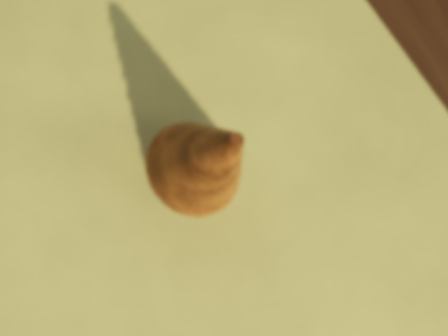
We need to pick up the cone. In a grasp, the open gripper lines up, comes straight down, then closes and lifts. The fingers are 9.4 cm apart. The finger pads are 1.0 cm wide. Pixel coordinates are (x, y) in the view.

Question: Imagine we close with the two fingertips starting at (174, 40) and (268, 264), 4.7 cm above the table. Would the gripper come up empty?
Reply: No.
